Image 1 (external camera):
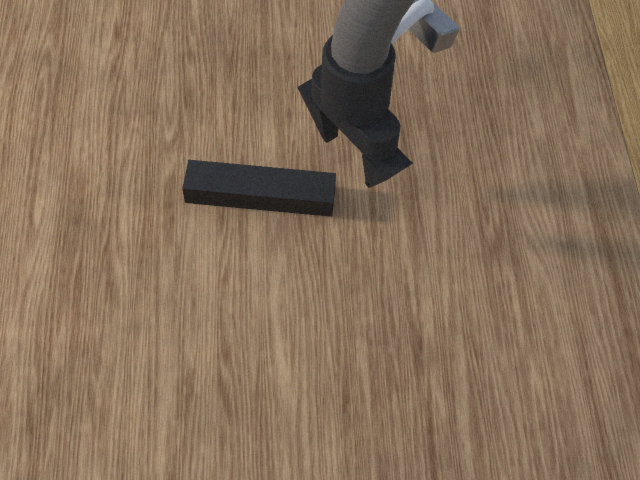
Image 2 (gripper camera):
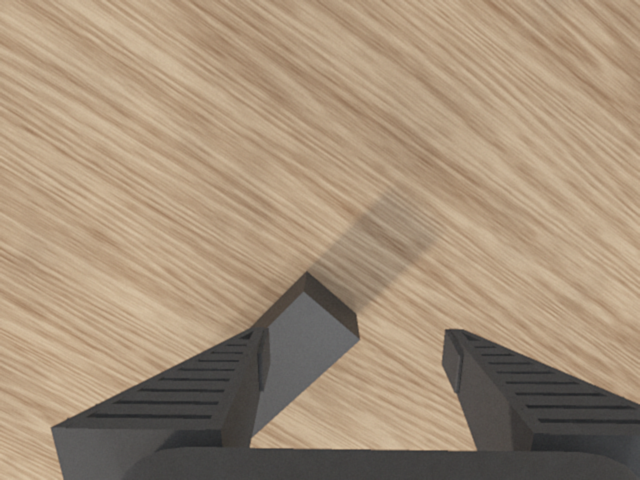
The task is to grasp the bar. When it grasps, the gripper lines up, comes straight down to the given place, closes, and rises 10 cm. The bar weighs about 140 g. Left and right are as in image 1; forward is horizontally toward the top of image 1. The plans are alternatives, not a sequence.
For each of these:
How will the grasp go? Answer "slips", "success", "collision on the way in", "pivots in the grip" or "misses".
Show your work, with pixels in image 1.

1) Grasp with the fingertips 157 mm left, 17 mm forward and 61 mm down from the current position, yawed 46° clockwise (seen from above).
Open fingertips: (192, 203) and (205, 156)
Their height above the table: 12 mm
Way in: clear.
The fingers overlap it by 15 mm from their tips.
Width at the pads: 36 mm
Once gripped, the pads press on it head-on.
Weight: about 140 g
Center of mass: (260, 188), 66 mm horizontally from the middle of where it's gripped
The pads can hold that.
Answer: success

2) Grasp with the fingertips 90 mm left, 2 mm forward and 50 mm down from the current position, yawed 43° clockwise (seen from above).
Open fingertips: (258, 210) and (266, 161)
Their height above the table: 24 mm
Way in: clear.
The fingers overlap it by 3 mm from their tips.
Width at the pads: 37 mm
Once gripped, the pads press on it head-on.
Weight: about 140 g
Center of mass: (260, 188), 4 mm horizontally from the middle of where it's gripped
The pads can hold that.
Answer: success
